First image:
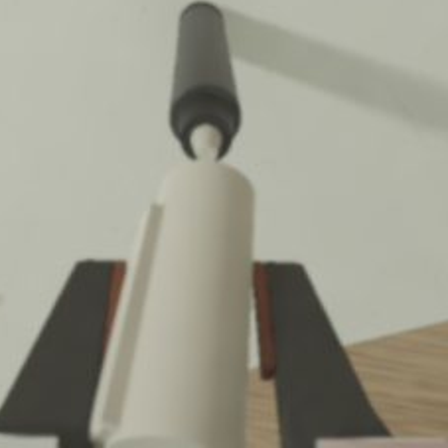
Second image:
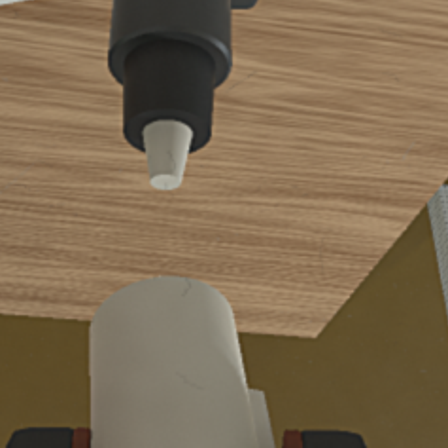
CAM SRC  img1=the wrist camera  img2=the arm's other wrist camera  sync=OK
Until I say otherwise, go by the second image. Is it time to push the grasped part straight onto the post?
Not yet. Swing the grasped part's rear end 6° to the left and 20° further from the camera, pivoting on its leading end. Move the grasped part 2 mm nearer to the camera. Then guide it straight on.
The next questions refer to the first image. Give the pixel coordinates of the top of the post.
(206, 155)
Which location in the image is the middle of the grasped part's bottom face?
(208, 192)
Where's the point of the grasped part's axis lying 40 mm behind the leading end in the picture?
(177, 429)
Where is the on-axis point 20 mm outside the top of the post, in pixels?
(208, 203)
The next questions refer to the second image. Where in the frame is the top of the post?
(165, 182)
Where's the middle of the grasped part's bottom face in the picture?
(162, 326)
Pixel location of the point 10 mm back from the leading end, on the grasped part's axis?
(168, 394)
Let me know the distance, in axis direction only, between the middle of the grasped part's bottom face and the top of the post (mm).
20 mm
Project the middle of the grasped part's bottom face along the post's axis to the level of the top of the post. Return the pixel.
(166, 189)
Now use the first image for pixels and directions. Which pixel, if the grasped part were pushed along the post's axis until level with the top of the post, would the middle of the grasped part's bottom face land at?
(206, 146)
